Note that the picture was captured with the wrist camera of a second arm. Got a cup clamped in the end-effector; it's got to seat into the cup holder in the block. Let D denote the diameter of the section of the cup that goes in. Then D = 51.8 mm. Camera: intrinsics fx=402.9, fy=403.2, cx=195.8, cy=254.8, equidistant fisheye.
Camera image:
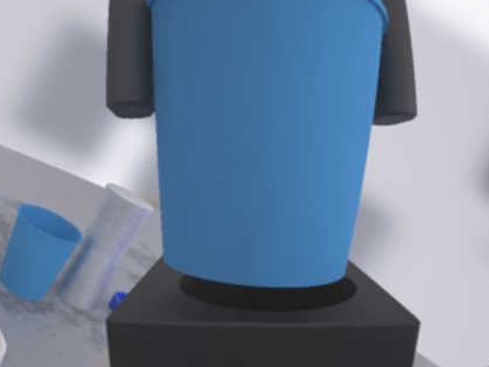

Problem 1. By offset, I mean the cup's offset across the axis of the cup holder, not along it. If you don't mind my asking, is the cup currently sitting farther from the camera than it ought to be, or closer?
closer

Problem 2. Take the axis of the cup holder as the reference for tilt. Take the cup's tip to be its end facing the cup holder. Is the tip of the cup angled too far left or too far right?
Too far left

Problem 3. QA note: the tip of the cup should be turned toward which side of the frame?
Right

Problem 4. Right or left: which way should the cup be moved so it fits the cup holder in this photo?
right

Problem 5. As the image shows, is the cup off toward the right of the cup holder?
No

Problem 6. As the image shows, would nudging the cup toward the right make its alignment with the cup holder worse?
No
